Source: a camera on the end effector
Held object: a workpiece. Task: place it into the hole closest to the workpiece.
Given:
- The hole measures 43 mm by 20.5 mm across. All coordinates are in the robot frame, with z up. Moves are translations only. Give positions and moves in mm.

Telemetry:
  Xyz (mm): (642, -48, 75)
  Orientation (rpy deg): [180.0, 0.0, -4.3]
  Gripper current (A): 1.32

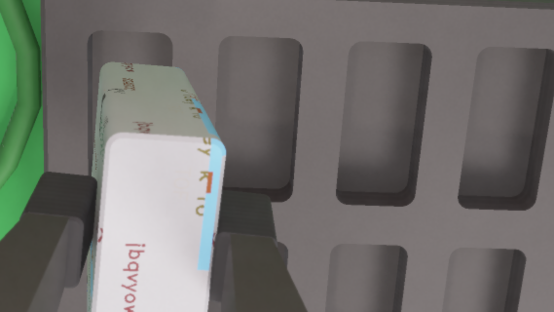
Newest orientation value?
[180.0, 0.0, -4.3]

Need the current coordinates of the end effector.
(642, -48, 75)
